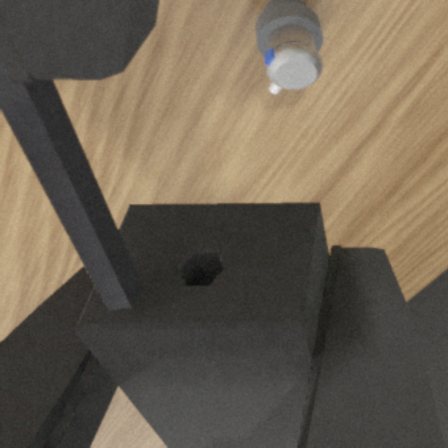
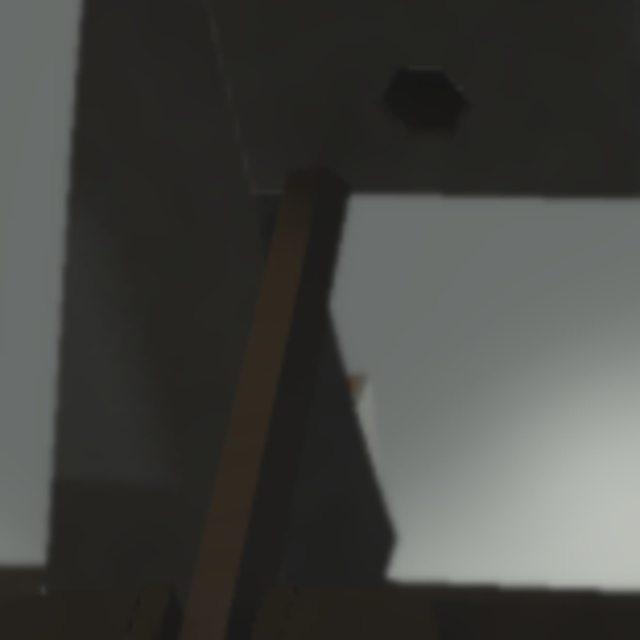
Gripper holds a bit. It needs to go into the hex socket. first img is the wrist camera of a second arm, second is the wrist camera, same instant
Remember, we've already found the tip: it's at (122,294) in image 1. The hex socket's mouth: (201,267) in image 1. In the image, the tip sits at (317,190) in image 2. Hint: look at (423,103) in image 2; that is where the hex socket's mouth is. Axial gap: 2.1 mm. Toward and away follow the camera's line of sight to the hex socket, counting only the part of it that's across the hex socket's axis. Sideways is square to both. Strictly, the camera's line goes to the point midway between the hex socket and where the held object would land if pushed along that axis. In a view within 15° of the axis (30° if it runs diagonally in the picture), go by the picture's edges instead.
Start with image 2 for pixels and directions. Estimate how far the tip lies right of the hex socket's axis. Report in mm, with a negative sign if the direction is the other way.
-4.0
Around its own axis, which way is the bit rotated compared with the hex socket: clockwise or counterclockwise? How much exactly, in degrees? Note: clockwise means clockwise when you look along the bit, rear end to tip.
Counterclockwise, 11°
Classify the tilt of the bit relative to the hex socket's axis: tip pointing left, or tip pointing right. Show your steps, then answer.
Tip at (317,190)
30 mm back along its center line: (225,627)
If it were straight, that would be at (169,626)
The difference has a component of 53.7 px right
At about 23.74 px/mm, that's 53.7 / 23.74 = 2.3 mm
Its rear end leans asin(2.3 / 30) = 4° that way, so its tip points left
Answer: Left
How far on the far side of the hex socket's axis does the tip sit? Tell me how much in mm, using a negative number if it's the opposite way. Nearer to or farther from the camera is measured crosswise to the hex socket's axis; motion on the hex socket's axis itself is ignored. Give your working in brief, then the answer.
Image 2: tip at (317,190), hex socket at (423,103)
Image 1: tip at (122,294), hex socket at (201,267)
Let g be the gap along the axis, d the offset away from image 2's camera, and s the offset to the right in image 2
s ≈ -4.0 mm
In image 2 it looks 6.2 mm out along the axis: 0.62 g + 0.79 d + 0.02 s = 6.2
In image 1 it looks 0.9 mm out along the axis: 0.62 g - 0.47 d - 0.63 s = 0.9
Solving: g = 2.1 mm, d = 6.3 mm
Answer: 6.3
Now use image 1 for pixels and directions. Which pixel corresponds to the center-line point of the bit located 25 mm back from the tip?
(30,104)
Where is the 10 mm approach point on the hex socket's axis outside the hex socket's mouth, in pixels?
(175,207)
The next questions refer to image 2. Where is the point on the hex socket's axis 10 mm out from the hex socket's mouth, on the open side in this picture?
(389,222)
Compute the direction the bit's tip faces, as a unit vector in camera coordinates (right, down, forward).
[-0.03, -0.67, 0.74]
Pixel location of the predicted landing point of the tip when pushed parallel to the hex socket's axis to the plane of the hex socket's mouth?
(325,166)
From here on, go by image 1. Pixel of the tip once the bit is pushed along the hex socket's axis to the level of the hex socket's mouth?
(130,305)
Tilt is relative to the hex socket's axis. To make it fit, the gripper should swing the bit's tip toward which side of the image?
Right
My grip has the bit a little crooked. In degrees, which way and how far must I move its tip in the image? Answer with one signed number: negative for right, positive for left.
-4°
